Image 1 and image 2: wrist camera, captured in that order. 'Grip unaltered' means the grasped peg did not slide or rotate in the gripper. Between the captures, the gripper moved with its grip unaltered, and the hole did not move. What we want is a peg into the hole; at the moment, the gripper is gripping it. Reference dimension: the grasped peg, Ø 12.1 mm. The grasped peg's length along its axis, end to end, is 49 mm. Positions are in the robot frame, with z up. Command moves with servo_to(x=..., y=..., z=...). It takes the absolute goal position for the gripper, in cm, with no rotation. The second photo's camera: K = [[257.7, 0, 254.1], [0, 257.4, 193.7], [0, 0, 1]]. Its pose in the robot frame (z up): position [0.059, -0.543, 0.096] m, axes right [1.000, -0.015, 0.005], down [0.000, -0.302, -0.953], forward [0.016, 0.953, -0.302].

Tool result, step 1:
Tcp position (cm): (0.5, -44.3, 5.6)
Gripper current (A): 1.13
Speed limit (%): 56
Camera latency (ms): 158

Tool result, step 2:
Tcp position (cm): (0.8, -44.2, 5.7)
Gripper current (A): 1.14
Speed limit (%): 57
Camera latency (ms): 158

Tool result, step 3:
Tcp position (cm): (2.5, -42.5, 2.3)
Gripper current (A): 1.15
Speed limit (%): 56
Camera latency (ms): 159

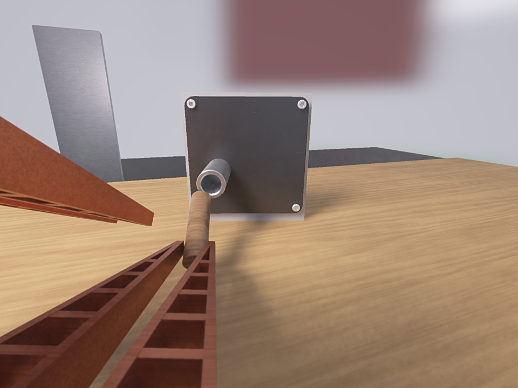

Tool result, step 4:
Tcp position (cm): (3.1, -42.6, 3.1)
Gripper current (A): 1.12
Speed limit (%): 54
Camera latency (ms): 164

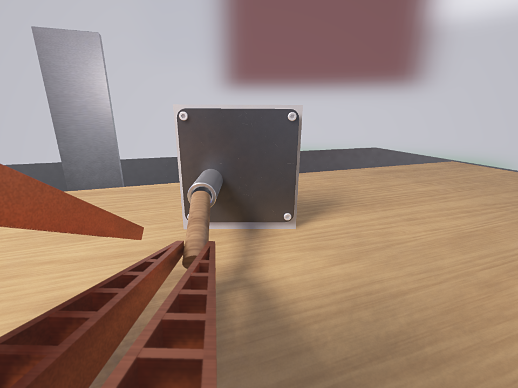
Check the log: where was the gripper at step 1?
(0.5, -44.3, 5.6)
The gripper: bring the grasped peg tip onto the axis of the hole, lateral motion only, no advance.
servo_to(x=3.1, y=-42.6, z=3.1)
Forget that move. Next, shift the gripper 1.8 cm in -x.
servo_to(x=1.3, y=-42.6, z=3.1)
